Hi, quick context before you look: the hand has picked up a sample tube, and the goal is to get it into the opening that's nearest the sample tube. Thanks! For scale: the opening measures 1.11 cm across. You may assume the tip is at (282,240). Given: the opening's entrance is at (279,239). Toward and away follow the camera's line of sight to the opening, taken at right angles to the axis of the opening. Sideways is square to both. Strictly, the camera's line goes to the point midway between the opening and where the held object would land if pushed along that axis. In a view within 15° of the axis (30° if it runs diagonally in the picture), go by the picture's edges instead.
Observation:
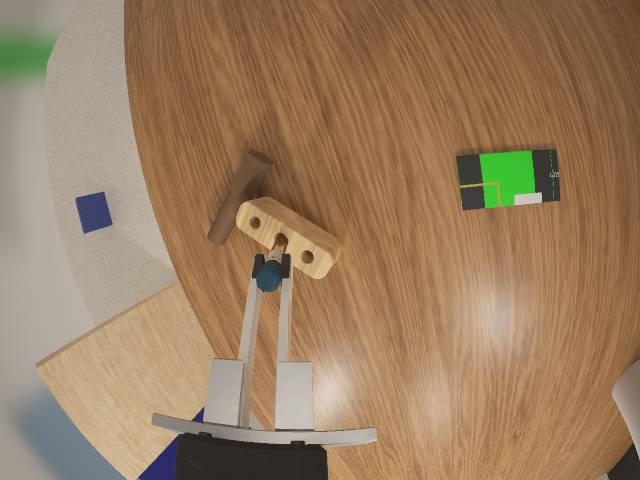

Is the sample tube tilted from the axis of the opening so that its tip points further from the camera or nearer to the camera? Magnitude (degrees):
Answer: further, 18 degrees
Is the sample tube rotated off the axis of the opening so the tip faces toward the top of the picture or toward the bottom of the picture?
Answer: up
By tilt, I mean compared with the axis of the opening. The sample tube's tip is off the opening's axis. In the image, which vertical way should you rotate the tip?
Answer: Down
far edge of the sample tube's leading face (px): (277,244)
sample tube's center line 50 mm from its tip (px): (273,264)
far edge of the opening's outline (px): (274,242)
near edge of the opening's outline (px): (284,236)
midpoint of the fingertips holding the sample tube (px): (274,262)
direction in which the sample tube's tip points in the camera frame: [-0.04, -0.28, 0.96]
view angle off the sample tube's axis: 18 degrees
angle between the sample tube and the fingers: 26 degrees
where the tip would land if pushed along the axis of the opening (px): (283,239)
